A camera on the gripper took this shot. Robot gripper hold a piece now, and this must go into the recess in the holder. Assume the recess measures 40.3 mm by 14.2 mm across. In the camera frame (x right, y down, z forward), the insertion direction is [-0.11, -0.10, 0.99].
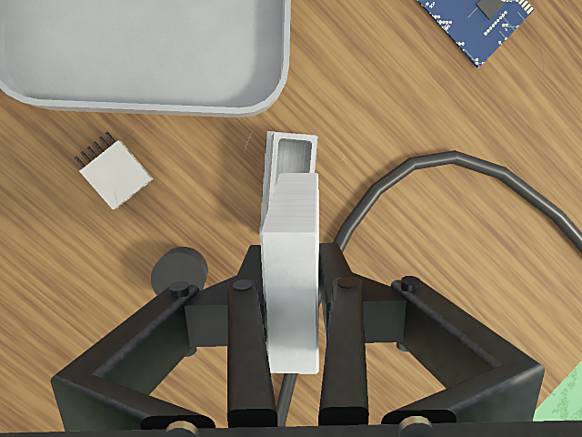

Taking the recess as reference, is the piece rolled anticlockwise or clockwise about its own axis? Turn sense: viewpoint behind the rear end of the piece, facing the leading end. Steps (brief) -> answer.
Across its leading end, its midline runs from (282, 227) to (316, 227)
Matched to the recess, that would run from (282, 226) to (316, 229)
So it's rolled about 6° anticlockwise
=> Anticlockwise

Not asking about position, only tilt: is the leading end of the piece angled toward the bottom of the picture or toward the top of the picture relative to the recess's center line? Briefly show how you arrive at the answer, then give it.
Leading end at (299, 227)
30 mm back along its center line: (295, 269)
If it were straight, that would be at (313, 241)
The difference has a component of 28.6 px toward the bottom of the picture
At about 3.56 px/mm, that's 28.6 / 3.56 = 8.0 mm
Its rear end leans asin(8.0 / 30) = 15° that way, so its leading end points toward the top of the picture
=> Up

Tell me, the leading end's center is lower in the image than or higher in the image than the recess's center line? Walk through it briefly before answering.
Leading end at (299, 227), recess at (291, 187)
Gap along the axis ≈ 37.6 mm
Pushed straight in, it lands at (288, 216)
Its miss has a component of 29.2 px toward the bottom of the picture
Scale that way ≈ 2.35 px/mm
Offset = 29.2 / 2.35 = 12.4 mm
=> Lower

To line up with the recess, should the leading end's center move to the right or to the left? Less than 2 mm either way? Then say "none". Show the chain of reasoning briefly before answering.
Leading end at (299, 227), recess at (291, 187)
Gap along the axis ≈ 37.6 mm
Pushed straight in, it lands at (288, 216)
Its miss has a component of 3.2 px to the left
Scale that way ≈ 2.34 px/mm
Offset = 3.2 / 2.34 = 1.4 mm
=> none
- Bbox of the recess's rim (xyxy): [271, 137, 312, 235]
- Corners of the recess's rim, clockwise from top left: (278, 137), (312, 140), (304, 235), (271, 233)
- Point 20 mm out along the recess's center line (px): (297, 189)
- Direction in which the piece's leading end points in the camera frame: [0.06, -0.37, 0.93]
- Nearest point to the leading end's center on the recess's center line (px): (303, 191)
